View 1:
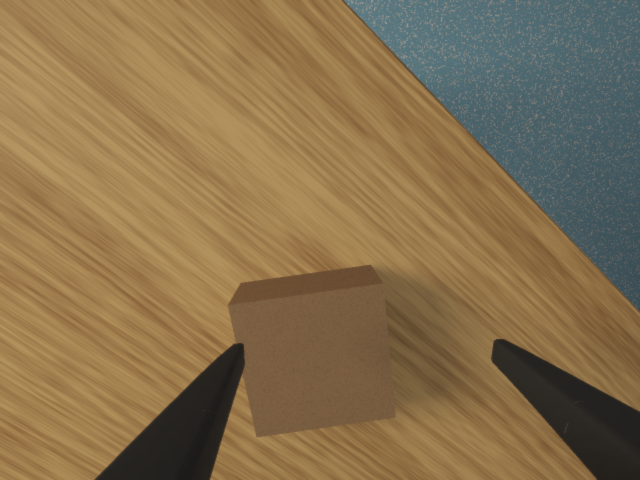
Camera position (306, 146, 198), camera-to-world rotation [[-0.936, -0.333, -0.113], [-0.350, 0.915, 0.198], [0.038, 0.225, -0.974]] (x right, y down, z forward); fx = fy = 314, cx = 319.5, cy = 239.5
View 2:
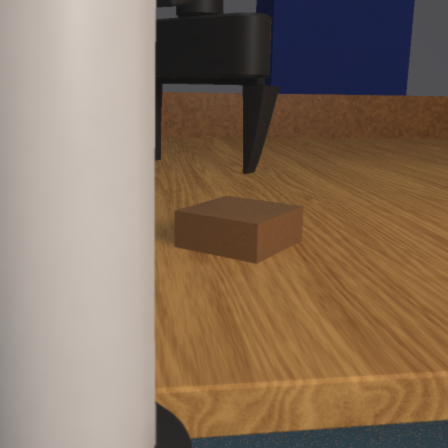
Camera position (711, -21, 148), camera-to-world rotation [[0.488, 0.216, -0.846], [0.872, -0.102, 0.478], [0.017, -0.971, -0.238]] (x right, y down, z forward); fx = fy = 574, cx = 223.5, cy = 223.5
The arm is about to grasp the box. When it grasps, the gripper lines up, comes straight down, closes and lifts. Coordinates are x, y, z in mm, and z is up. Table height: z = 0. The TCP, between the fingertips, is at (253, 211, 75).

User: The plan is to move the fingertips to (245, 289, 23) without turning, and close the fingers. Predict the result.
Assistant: It's held firmly, and lifts cleanly.

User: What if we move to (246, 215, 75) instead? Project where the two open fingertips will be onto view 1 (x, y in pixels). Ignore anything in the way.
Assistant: (257, 368) and (502, 363)

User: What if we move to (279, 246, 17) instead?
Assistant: (205, 335) and (379, 332)

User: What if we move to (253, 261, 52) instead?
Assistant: (224, 408) and (427, 403)

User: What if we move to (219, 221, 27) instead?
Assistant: (309, 338) and (488, 335)

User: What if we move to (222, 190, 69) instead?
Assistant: (326, 327) and (564, 324)

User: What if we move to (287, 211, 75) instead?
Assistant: (167, 330) and (424, 327)

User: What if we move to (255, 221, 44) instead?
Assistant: (246, 336) and (448, 333)

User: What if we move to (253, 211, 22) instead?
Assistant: (261, 303) and (443, 301)
